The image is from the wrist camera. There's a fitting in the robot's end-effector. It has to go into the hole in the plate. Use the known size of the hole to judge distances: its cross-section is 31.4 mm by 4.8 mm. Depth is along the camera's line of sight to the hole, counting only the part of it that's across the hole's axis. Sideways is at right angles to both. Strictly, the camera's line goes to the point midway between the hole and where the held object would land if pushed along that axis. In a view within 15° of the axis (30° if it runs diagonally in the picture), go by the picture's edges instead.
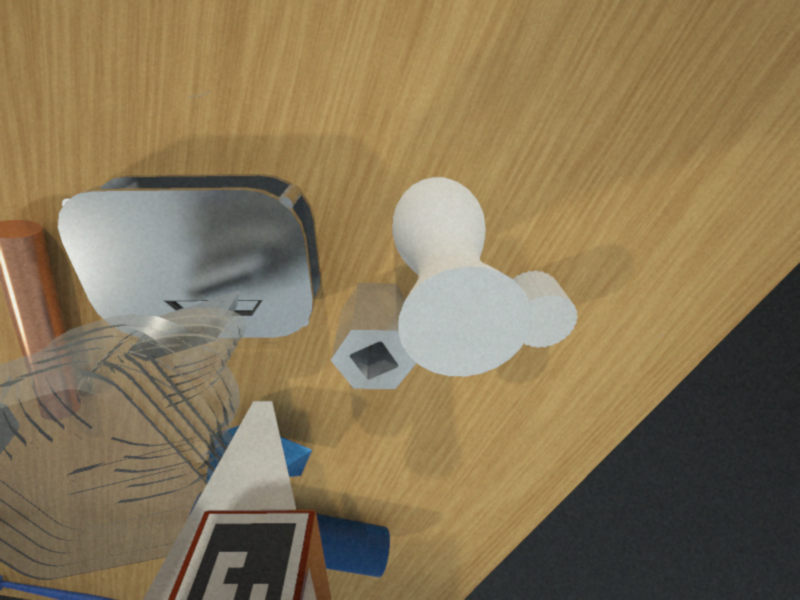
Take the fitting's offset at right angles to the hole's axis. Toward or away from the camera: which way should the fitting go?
Away from the camera

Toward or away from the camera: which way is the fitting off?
Toward the camera

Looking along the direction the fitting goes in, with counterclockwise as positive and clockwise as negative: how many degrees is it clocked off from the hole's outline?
18°

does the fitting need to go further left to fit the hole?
no

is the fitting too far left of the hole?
yes

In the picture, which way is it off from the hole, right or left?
left
